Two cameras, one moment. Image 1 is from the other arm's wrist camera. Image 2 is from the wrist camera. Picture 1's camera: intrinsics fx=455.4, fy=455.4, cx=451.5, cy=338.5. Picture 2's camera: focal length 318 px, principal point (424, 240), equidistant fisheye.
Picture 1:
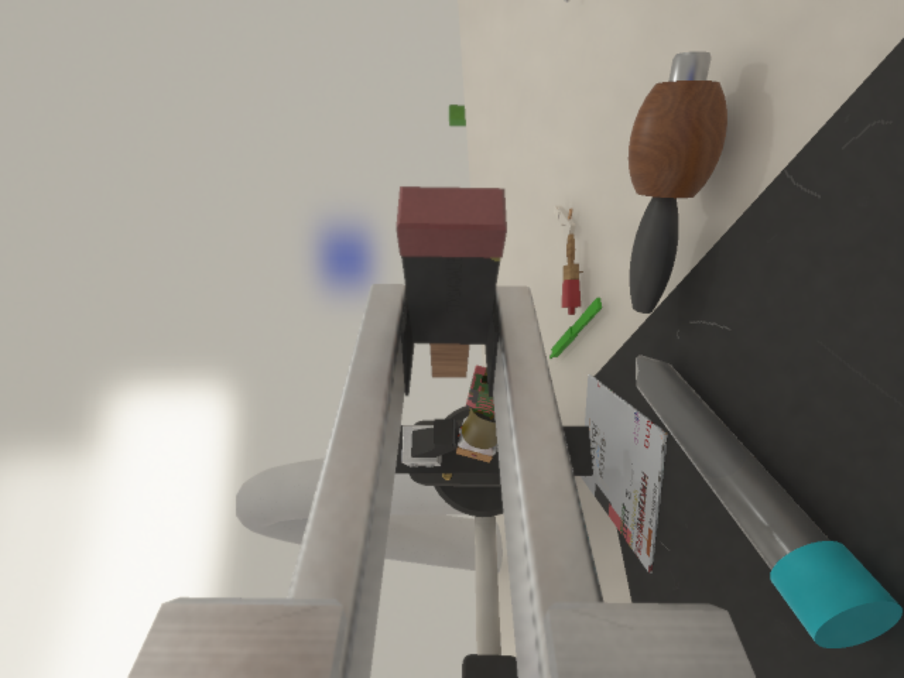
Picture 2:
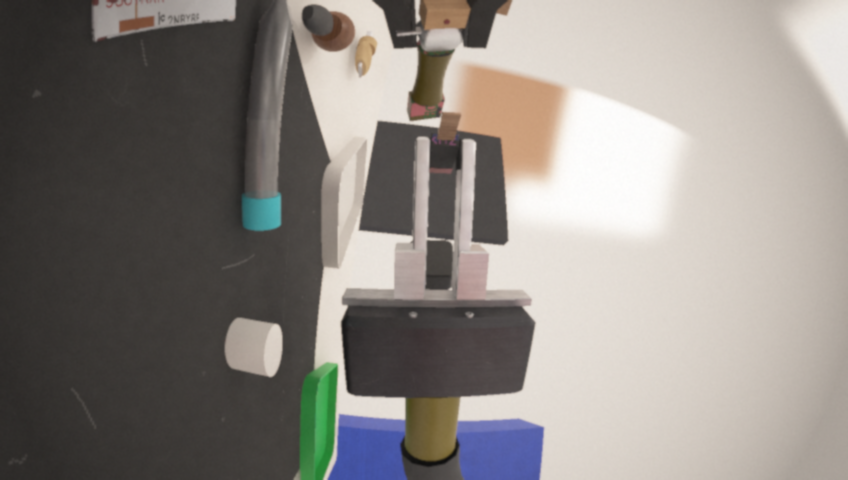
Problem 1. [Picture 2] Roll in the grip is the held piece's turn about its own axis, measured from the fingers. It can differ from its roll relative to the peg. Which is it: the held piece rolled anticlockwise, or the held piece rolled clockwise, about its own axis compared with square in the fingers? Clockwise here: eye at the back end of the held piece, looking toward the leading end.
anticlockwise

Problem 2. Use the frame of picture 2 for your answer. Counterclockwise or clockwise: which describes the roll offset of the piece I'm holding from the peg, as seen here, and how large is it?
Counterclockwise, 14°.

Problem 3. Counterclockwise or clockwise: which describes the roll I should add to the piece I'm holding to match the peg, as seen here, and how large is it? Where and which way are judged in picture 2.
Clockwise, 14°.

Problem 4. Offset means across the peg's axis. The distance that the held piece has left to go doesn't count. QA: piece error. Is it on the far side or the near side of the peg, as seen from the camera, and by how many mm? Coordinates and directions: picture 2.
Near side, 4.1 mm

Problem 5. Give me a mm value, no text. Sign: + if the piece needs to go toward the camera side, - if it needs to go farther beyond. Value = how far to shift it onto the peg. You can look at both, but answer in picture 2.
-4.1

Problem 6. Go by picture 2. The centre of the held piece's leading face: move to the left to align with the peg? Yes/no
no

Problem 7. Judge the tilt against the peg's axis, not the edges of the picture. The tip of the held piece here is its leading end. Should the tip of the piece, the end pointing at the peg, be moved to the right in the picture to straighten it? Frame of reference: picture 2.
Yes

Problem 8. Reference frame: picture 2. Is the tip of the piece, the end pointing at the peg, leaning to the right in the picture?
No
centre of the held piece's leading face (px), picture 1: (499, 383)
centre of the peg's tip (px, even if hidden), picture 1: (449, 375)
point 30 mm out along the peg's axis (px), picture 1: (448, 409)
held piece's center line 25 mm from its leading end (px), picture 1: (489, 411)
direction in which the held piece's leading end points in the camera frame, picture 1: [0.06, -0.47, -0.88]
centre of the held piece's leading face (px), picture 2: (423, 113)
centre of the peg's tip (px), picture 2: (451, 112)
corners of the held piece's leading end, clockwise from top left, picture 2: (406, 109), (436, 105), (440, 117), (409, 122)
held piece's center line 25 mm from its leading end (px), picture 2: (429, 83)
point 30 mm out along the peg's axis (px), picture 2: (460, 76)
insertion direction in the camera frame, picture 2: [-0.06, 0.21, 0.98]
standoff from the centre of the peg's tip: 0.5 mm
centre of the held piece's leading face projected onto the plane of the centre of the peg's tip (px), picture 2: (423, 114)
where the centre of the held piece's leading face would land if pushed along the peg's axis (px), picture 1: (500, 382)
